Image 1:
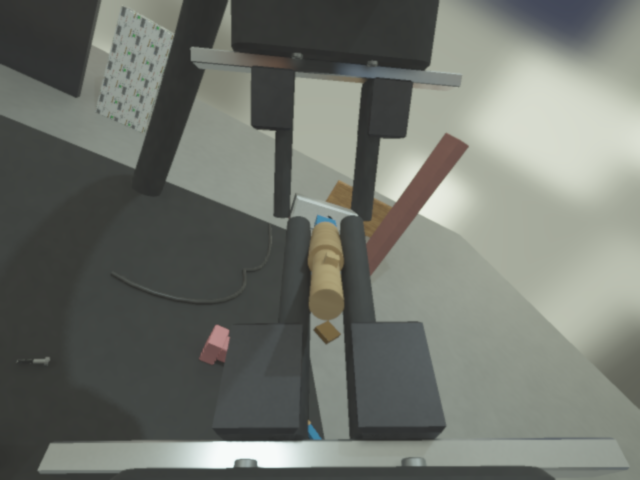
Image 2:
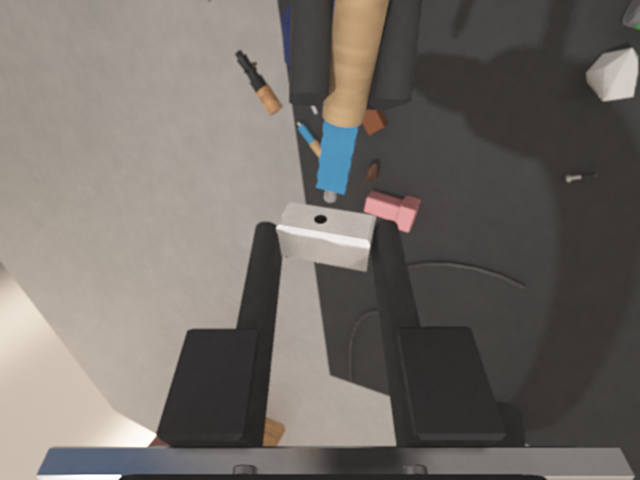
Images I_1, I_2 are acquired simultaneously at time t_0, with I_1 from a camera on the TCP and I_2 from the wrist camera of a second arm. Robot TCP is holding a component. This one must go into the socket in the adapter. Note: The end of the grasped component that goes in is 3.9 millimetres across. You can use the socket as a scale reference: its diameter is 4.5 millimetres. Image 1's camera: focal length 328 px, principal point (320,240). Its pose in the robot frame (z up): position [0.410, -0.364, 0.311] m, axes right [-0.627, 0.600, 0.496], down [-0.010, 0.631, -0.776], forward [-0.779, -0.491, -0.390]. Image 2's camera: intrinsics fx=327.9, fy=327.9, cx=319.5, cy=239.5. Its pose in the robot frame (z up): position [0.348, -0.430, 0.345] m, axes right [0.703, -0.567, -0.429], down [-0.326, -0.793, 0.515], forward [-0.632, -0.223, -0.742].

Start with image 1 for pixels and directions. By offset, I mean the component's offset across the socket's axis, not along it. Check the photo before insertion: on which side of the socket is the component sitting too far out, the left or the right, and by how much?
The left, 3.1 mm

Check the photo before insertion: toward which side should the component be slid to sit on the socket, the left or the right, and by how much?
The right, 3.1 mm

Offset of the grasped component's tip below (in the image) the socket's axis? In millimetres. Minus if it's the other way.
-2.7

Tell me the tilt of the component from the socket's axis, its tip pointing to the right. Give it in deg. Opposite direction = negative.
7
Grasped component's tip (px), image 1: (325,219)
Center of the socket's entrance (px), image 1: (328,220)
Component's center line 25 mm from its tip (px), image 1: (325,233)
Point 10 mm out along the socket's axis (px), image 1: (331,224)
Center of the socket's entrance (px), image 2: (320,219)
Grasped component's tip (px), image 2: (329,198)
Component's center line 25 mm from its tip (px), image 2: (341,126)
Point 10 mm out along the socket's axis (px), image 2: (319,197)
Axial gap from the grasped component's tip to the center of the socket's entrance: 11.6 mm
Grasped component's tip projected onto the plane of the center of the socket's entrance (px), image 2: (330,224)
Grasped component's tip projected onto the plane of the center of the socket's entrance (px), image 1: (321,215)
